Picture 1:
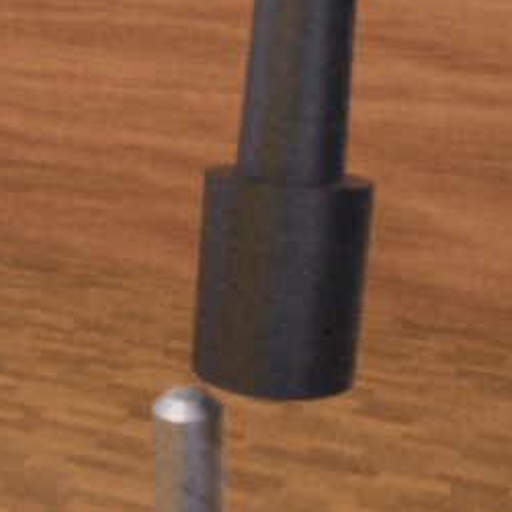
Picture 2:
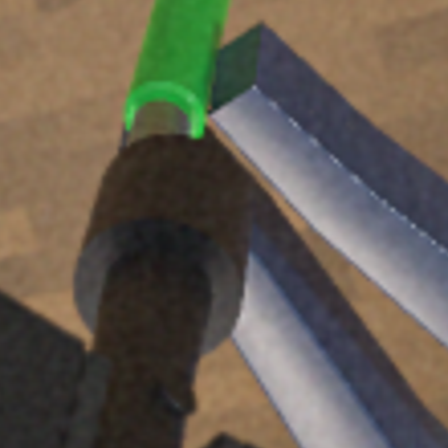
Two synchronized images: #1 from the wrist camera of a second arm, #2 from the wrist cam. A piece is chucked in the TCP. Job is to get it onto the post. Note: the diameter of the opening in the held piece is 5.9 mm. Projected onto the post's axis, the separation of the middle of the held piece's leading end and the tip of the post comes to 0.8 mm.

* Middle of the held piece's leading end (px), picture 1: [271, 374]
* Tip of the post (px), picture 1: [187, 393]
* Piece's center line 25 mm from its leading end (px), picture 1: [301, 43]
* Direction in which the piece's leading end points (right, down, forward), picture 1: [-0.07, 0.98, 0.19]
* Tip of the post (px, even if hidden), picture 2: [131, 249]
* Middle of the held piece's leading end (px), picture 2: [177, 203]
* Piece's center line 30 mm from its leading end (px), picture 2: [136, 397]
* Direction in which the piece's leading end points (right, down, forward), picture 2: [-0.07, -0.56, 0.83]
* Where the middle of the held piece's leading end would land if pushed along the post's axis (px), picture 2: [178, 198]
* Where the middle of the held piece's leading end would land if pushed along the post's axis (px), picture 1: [271, 383]
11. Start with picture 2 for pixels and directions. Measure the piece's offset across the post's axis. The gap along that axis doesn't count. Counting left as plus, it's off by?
-3 mm
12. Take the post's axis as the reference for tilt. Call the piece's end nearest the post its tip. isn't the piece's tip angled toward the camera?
no
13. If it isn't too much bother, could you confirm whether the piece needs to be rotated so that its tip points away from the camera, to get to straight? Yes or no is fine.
No
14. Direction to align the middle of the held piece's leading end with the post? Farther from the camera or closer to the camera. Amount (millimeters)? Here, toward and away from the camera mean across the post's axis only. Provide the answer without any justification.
Farther, 6 mm
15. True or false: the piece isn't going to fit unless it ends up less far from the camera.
False
